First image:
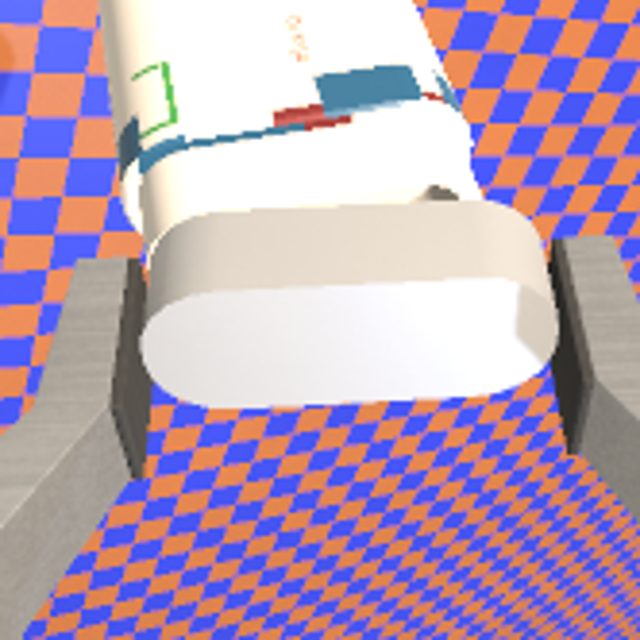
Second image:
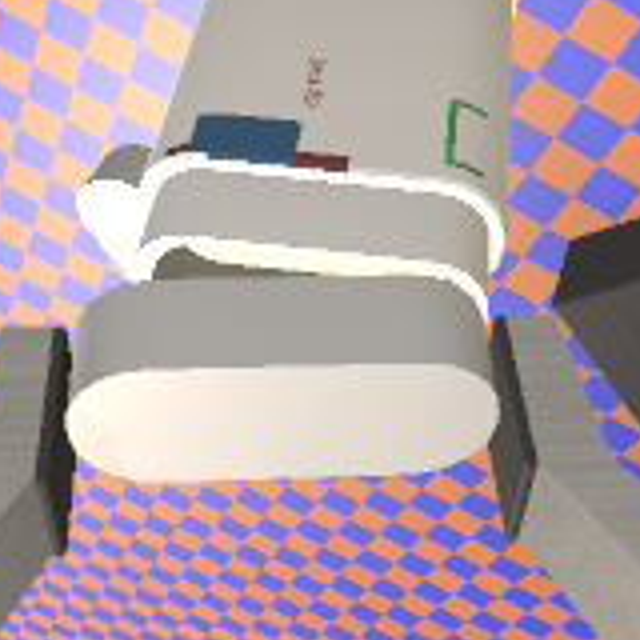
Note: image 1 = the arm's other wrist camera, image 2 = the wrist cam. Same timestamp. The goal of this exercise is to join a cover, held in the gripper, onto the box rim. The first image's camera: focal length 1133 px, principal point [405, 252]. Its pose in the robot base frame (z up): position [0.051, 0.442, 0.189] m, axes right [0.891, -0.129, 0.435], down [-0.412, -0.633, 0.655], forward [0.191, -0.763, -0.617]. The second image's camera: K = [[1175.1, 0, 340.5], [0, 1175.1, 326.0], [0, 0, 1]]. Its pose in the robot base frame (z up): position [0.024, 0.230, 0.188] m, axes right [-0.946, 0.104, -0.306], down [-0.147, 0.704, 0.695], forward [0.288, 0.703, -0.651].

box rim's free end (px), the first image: [320, 243]
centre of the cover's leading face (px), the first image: [348, 265]
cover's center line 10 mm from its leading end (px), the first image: [351, 324]
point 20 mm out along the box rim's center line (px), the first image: [353, 360]
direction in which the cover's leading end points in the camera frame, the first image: [-0.07, -0.71, 0.70]
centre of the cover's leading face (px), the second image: [281, 336]
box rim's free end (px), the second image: [307, 298]
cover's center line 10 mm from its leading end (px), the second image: [284, 401]
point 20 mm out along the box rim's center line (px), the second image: [285, 424]
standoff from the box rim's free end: 5.8 mm
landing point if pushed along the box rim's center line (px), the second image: [288, 302]
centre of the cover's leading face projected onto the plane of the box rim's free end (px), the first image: [338, 234]
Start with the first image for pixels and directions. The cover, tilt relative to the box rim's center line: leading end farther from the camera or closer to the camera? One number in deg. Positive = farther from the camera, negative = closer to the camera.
3
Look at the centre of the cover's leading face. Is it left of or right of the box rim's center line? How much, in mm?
right, 2.6 mm
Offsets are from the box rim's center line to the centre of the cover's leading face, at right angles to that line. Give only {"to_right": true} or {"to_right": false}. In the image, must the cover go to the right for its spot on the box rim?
{"to_right": false}
